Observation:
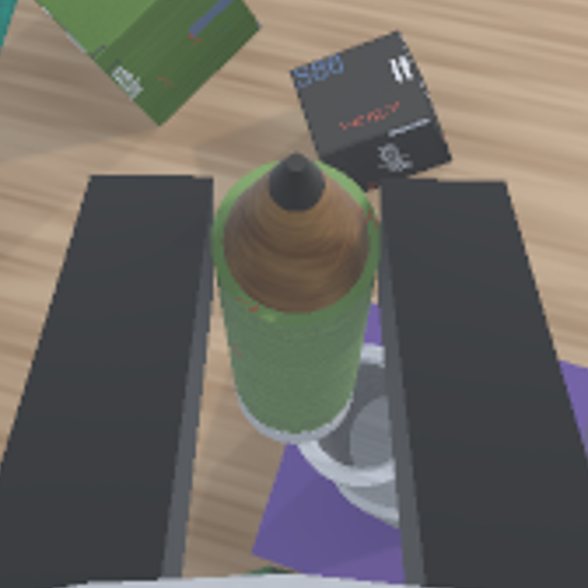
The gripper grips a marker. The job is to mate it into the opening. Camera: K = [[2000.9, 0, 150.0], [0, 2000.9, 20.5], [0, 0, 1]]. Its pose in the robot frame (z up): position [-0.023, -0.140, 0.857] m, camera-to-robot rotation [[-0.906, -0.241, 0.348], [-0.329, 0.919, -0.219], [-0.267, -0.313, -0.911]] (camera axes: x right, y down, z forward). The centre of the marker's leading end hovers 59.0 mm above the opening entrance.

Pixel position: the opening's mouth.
[360, 414]

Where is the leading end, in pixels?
[294, 385]

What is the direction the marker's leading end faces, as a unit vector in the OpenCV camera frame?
[0.07, 0.32, 0.94]

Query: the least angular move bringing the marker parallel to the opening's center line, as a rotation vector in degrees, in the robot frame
[-4, 11, 0]

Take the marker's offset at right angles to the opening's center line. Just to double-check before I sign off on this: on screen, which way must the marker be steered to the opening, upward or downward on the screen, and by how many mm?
Upward, 3.8 mm

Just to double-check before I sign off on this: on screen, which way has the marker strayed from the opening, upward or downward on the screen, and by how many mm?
Downward, 3.8 mm

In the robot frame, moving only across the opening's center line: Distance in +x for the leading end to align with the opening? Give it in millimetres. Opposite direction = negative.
1.9

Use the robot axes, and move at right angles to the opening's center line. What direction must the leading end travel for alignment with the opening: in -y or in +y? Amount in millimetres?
-y, 3.4 mm

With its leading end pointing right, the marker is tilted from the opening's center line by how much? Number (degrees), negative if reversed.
-11.6

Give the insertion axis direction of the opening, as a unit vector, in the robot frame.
[0.00, 0.00, -1.00]
